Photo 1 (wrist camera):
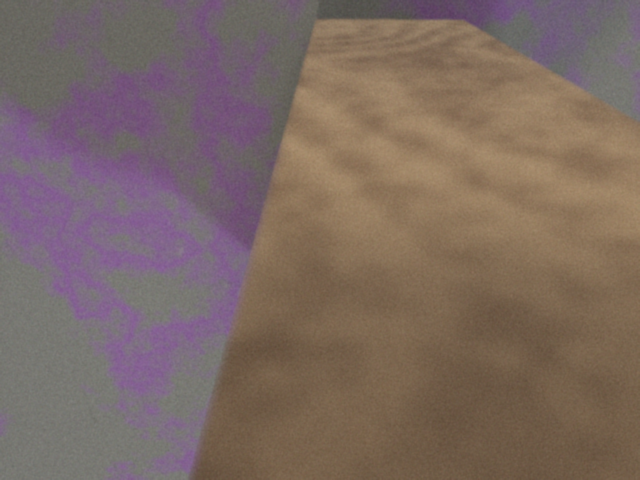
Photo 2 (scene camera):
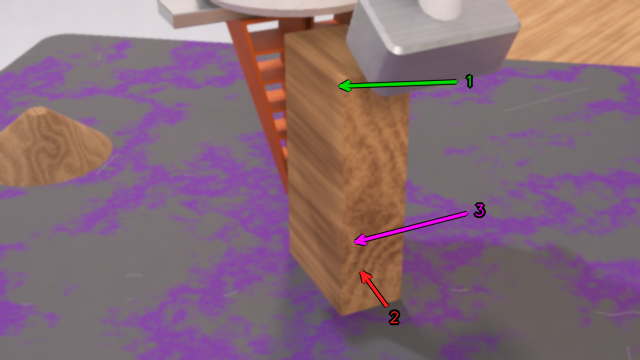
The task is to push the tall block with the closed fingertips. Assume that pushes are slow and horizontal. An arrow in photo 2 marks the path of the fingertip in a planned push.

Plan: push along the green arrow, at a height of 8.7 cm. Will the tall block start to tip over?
Yes.
